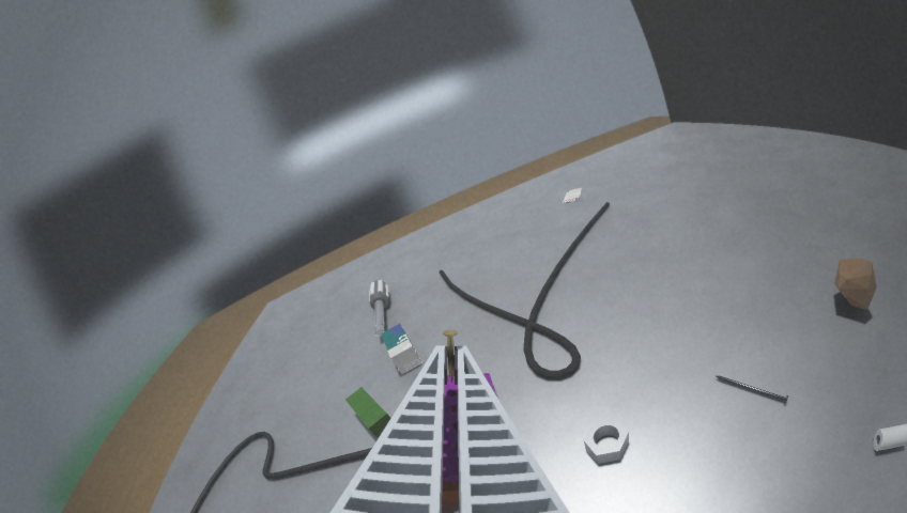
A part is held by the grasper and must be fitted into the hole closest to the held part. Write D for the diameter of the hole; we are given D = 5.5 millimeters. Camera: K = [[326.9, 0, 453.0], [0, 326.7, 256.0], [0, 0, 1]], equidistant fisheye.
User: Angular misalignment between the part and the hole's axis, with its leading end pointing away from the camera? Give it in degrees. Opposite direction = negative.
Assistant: -11
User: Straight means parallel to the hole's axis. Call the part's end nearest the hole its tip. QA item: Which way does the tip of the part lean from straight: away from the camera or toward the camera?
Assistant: The tip leans 11° toward the camera.
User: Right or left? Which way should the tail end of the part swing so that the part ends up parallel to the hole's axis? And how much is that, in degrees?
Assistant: Right, 5°
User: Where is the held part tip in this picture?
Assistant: [452, 382]
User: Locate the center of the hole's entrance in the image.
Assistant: [452, 392]
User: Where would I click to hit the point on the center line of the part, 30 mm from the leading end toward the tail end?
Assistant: [450, 334]
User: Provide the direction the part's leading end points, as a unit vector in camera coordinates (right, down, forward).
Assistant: [0.03, 0.99, 0.15]
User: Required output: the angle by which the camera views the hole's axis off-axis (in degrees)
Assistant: 46°
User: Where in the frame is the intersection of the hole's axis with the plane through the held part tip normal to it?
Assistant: [452, 381]
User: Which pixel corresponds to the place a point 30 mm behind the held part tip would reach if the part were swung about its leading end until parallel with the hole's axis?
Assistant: [454, 339]
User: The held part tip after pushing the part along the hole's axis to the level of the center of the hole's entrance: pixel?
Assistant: [451, 393]
